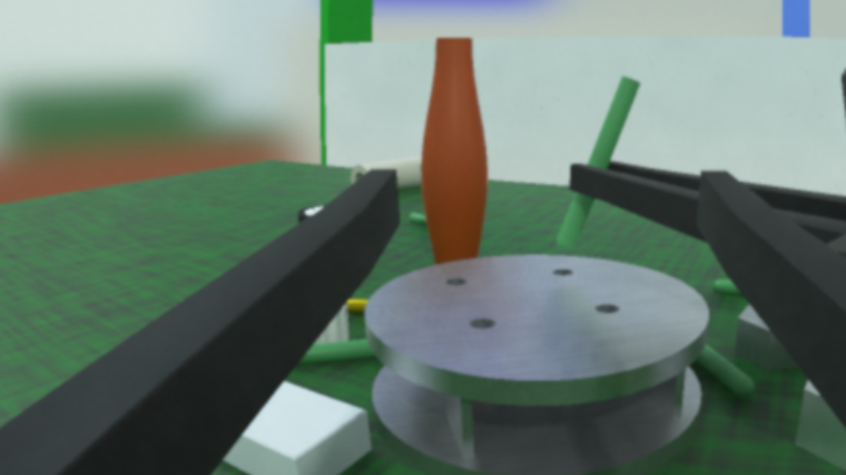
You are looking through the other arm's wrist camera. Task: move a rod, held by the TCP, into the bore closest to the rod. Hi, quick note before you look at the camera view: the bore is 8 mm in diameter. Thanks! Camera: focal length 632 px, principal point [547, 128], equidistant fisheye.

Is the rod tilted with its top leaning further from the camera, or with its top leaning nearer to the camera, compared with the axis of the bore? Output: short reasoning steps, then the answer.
If it were straight, the rod would be seen about 74° from end-on
It's seen about 80° from end-on
Its top leans 80 - 74 = 6° further from the camera, so its tip points nearer to the camera
Final answer: further
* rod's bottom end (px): [563, 250]
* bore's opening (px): [563, 272]
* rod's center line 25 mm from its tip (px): [588, 189]
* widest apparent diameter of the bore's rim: 21 px
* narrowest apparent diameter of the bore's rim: 6 px
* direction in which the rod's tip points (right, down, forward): [-0.37, 0.93, 0.00]
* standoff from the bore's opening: 8.7 mm
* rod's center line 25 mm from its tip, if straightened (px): [563, 185]
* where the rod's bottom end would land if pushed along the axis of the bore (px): [562, 272]
